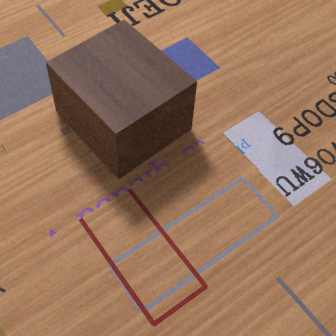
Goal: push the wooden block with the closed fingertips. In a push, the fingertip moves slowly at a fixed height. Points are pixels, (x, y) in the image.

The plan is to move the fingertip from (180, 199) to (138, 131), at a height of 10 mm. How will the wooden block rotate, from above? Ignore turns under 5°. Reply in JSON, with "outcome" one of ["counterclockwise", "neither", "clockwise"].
{"outcome": "neither"}
